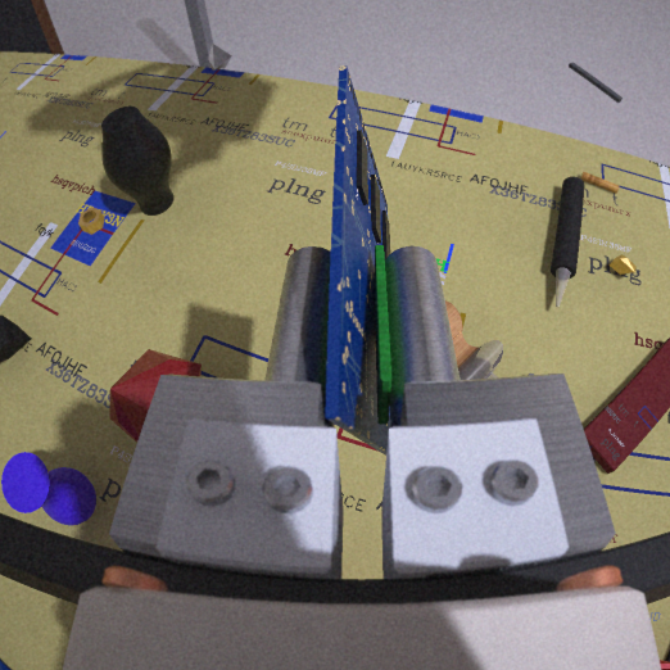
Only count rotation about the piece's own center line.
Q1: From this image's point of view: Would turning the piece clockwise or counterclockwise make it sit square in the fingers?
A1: clockwise
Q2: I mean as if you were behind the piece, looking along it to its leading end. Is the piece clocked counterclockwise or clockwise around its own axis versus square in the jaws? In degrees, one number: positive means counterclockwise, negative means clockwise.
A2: 11.9
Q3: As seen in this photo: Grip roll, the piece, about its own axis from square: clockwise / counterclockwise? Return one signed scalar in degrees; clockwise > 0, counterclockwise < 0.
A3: -11.9
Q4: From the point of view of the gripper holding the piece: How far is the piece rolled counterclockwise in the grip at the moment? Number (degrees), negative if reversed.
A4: 11.9
